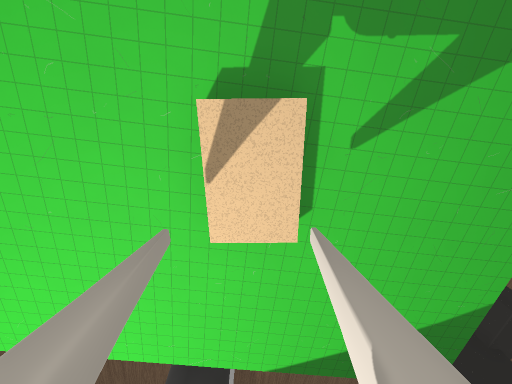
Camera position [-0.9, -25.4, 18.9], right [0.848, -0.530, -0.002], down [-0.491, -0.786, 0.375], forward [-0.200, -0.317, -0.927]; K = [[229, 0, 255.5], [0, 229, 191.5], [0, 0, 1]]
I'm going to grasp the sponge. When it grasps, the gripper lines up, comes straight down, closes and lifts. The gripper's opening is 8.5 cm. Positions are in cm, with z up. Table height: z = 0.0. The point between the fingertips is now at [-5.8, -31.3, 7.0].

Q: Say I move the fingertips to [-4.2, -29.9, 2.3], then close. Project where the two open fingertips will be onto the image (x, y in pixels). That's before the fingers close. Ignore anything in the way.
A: [196, 179] and [307, 177]

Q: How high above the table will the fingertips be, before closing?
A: 2.3 cm

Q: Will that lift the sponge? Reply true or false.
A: true

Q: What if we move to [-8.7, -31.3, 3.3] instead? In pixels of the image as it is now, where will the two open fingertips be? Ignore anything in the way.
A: [157, 225] and [266, 224]

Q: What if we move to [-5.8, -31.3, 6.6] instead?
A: [171, 231] and [308, 230]
